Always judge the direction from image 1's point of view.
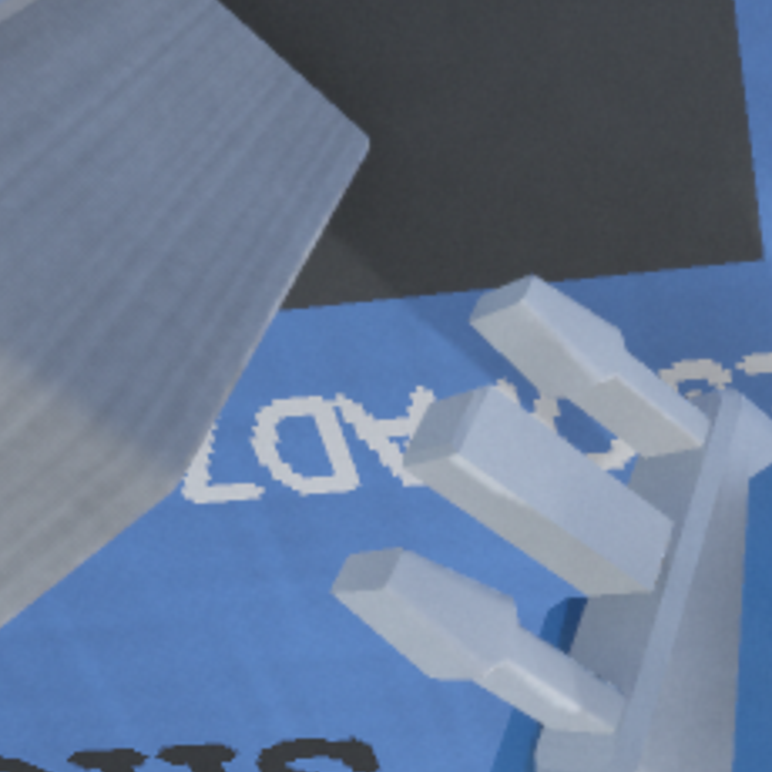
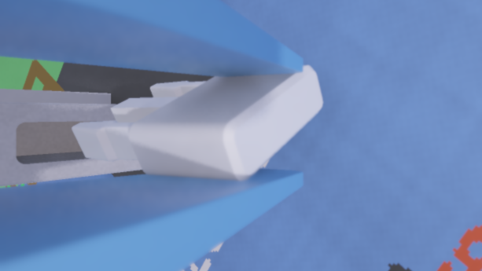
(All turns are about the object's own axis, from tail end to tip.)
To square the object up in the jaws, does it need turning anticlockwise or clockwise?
anticlockwise
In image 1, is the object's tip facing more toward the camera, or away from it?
toward
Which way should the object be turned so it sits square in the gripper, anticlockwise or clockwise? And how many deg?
26° anticlockwise
